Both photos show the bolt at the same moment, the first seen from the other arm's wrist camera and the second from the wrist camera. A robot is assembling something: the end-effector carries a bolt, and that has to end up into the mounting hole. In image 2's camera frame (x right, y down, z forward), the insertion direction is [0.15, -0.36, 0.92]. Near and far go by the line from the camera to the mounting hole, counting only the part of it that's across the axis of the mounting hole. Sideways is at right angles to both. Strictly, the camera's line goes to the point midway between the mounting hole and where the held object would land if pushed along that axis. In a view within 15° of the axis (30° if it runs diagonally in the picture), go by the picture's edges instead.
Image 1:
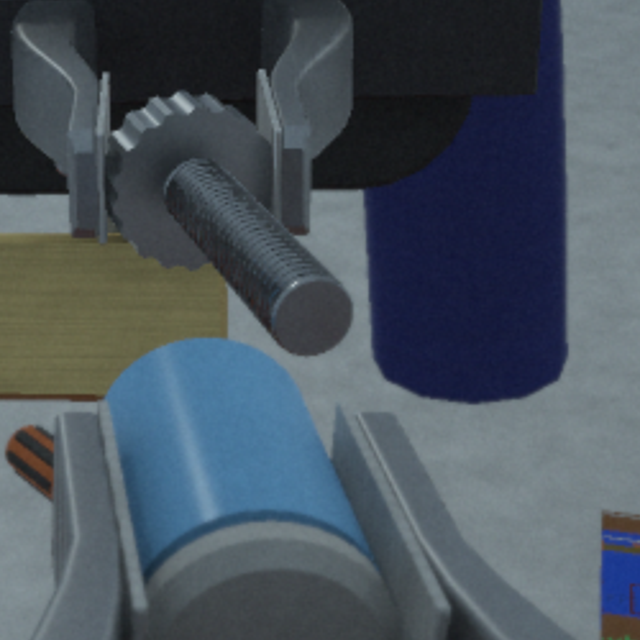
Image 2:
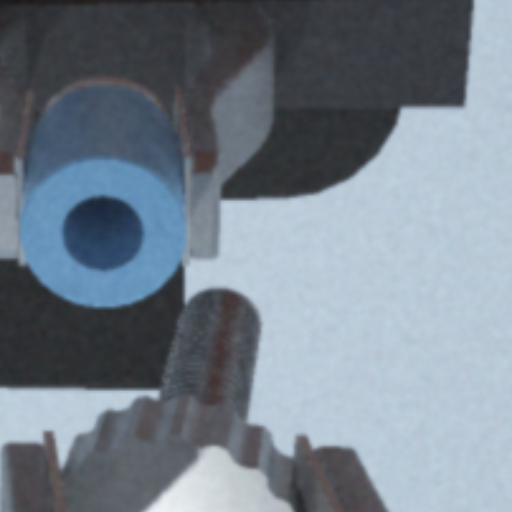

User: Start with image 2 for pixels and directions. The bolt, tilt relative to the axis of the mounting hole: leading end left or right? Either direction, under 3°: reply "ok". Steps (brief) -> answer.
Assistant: Leading end at [220, 322]
30 mm back along its center line: [187, 475]
If it were straight, that would be at [246, 488]
The difference has a component of 57.9 px left
At about 12.79 px/mm, that's 57.9 / 12.79 = 4.5 mm
Its rear end leans asin(4.5 / 30) = 9° that way, so its leading end points right
Final answer: Right

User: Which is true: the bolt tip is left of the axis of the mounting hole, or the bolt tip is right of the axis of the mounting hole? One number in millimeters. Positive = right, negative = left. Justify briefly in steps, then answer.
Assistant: Leading end at [220, 322], mounting hole at [102, 233]
Gap along the axis ≈ 11.4 mm
Pushed straight in, it lands at [213, 274]
Its miss has a component of 107.5 px right
Scale that way ≈ 9.64 px/mm
Offset = 107.5 / 9.64 = 11.2 mm
Final answer: 11.2

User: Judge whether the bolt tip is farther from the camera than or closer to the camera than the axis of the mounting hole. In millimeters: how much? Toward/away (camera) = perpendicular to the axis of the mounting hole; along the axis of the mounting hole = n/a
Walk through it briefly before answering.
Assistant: Leading end at [220, 322], mounting hole at [102, 233]
Gap along the axis ≈ 11.4 mm
Pushed straight in, it lands at [213, 274]
Its miss has a component of 48.2 px farther from the camera
Scale that way ≈ 8.69 px/mm
Offset = 48.2 / 8.69 = 5.5 mm
Final answer: 5.5 mm farther

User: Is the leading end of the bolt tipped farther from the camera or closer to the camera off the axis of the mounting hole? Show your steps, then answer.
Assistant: Leading end at [220, 322]
30 mm back along its center line: [187, 475]
If it were straight, that would be at [246, 488]
The difference has a component of 12.4 px closer to the camera
At about 10.78 px/mm, that's 12.4 / 10.78 = 1.2 mm
Its rear end leans asin(1.2 / 30) = 2° that way, so its leading end points farther from the camera
Final answer: Farther

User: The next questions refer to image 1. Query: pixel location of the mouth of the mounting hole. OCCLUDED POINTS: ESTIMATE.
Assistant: [200, 430]

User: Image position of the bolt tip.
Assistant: [313, 318]

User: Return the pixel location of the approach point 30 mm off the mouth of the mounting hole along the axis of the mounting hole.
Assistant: [155, 279]

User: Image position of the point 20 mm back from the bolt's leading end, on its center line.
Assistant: [239, 237]

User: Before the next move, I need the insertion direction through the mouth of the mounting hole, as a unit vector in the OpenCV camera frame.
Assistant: [0.00, 0.34, -0.94]

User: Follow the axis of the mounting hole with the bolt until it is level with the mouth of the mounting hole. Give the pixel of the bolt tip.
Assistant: [344, 379]
